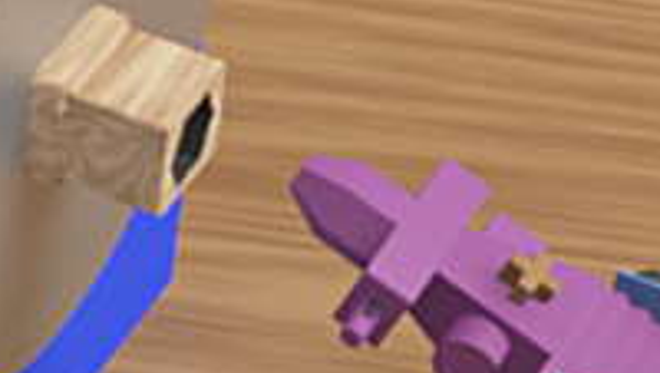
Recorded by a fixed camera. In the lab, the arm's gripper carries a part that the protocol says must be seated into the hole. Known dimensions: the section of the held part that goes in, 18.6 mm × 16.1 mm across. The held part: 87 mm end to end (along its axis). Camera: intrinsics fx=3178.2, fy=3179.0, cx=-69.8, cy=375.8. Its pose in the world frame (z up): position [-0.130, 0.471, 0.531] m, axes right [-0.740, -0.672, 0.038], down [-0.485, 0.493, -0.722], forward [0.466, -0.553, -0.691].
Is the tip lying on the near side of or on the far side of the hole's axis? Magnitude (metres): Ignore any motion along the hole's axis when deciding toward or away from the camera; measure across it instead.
Hard to tell from this view: somewhere between 0.0090 m to the near side and 0.0010 m to the far side. A closer look or another angle would help.
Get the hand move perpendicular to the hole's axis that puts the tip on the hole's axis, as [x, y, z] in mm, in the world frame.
[0.0, 0.1, -2.4]
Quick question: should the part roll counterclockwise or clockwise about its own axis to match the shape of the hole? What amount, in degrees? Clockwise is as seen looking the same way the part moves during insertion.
0°
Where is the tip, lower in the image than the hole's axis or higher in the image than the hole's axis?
higher
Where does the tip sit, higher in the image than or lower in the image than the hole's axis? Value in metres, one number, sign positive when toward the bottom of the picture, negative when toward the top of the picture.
-0.0019
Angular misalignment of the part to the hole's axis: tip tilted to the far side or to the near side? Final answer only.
near side
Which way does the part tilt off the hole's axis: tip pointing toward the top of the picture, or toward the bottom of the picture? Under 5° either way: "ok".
up
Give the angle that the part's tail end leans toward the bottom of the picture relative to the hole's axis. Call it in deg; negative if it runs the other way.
+15
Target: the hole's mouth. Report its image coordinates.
[192, 140]
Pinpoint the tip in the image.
[299, 170]
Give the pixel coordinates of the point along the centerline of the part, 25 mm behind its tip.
[399, 243]
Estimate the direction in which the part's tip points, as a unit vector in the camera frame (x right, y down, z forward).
[-0.80, -0.59, 0.08]
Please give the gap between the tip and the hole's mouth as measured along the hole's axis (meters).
0.0239
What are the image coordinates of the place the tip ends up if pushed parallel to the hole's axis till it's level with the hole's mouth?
[193, 130]
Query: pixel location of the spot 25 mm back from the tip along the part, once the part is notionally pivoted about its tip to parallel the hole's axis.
[412, 213]
